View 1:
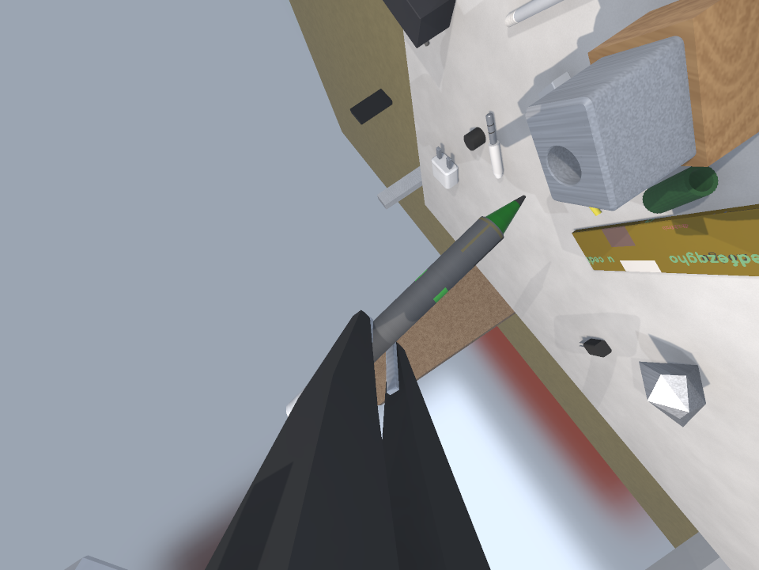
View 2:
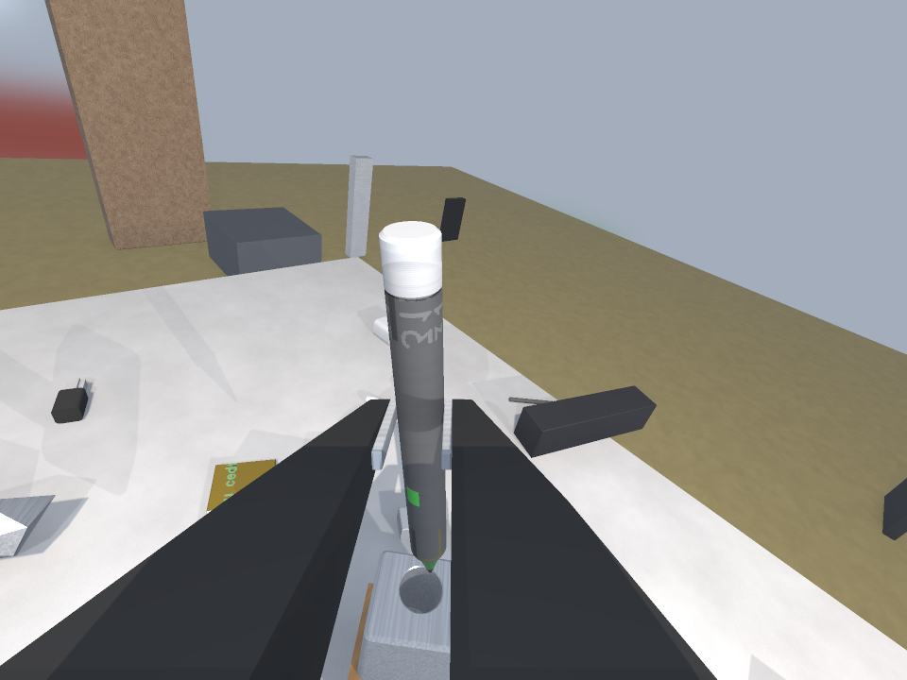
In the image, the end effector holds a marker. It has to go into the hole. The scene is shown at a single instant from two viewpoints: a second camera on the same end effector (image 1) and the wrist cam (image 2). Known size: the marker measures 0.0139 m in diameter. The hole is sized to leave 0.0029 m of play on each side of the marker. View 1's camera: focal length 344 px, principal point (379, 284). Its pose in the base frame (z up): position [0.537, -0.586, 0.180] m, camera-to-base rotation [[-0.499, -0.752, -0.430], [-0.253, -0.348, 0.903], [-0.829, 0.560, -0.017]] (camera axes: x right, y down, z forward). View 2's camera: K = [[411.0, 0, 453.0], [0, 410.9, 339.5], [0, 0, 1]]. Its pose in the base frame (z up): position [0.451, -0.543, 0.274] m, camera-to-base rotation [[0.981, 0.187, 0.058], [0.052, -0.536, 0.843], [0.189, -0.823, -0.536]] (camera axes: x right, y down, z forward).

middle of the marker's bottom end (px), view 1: (524, 196)
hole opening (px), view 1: (562, 166)
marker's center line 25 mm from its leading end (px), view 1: (483, 236)
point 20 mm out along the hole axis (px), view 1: (526, 191)
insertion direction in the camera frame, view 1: [0.83, -0.56, 0.02]
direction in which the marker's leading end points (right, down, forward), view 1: [0.72, -0.70, -0.05]
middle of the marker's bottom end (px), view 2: (430, 571)
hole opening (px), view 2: (421, 588)
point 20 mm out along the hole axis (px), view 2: (428, 565)
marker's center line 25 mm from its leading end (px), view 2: (428, 536)
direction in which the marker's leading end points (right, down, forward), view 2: [0.00, 0.83, 0.55]
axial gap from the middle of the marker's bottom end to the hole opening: 24.4 mm
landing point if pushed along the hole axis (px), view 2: (421, 599)
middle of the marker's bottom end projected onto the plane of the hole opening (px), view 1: (569, 165)
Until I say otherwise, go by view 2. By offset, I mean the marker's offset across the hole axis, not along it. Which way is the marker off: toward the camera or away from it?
Toward the camera, 4.4 mm.
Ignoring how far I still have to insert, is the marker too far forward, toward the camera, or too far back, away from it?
It's too far forward.
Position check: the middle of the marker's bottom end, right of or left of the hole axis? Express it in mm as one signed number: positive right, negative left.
1.6
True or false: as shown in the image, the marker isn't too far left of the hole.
True
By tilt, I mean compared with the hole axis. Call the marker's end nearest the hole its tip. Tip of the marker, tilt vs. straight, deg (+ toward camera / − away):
-3°
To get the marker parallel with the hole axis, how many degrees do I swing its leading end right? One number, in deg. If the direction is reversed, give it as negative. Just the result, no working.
-10
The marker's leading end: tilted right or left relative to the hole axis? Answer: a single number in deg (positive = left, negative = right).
-10
